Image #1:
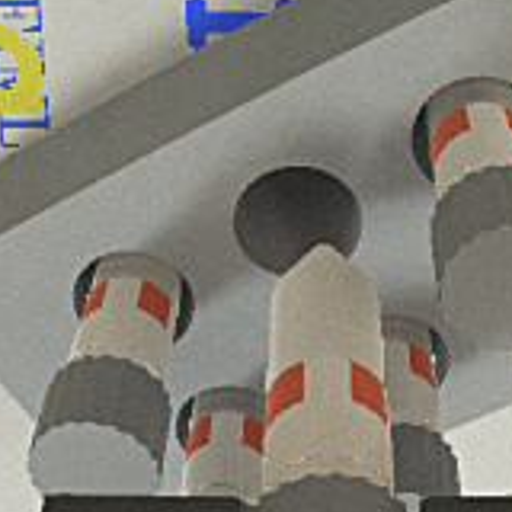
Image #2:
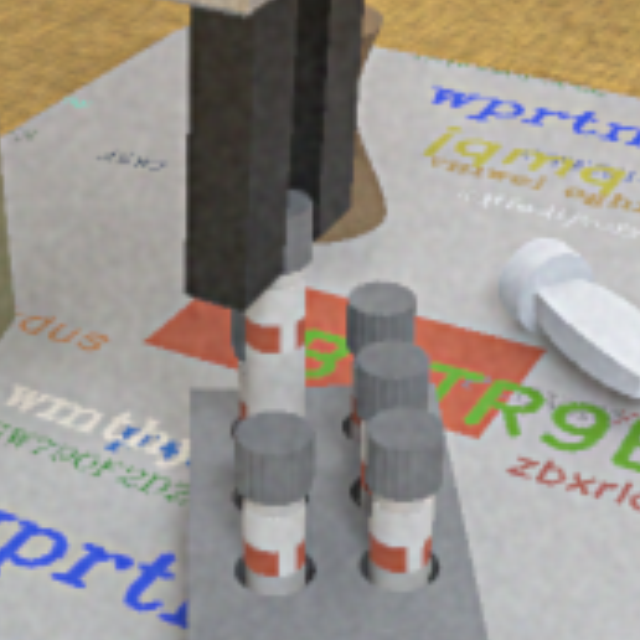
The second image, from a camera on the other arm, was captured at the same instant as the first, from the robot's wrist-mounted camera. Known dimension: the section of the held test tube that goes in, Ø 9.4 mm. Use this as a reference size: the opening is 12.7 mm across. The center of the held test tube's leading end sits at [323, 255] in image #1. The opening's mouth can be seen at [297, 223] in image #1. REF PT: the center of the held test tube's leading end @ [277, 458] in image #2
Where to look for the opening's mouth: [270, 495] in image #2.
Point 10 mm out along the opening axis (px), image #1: [295, 279]
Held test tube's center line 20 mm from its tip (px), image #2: [275, 353]
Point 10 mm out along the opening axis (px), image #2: [270, 446]
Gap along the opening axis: 6.0 mm
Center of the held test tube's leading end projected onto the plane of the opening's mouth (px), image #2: [277, 487]
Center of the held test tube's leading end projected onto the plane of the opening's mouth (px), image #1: [324, 222]
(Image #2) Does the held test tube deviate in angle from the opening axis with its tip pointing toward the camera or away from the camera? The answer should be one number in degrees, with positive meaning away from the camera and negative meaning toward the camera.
-1
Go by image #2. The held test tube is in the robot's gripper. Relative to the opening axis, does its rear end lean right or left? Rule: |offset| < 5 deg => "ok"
ok
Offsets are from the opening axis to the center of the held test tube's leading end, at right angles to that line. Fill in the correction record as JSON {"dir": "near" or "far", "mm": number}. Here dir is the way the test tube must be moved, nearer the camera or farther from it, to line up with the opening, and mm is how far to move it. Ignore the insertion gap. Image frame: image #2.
{"dir": "near", "mm": 2.3}
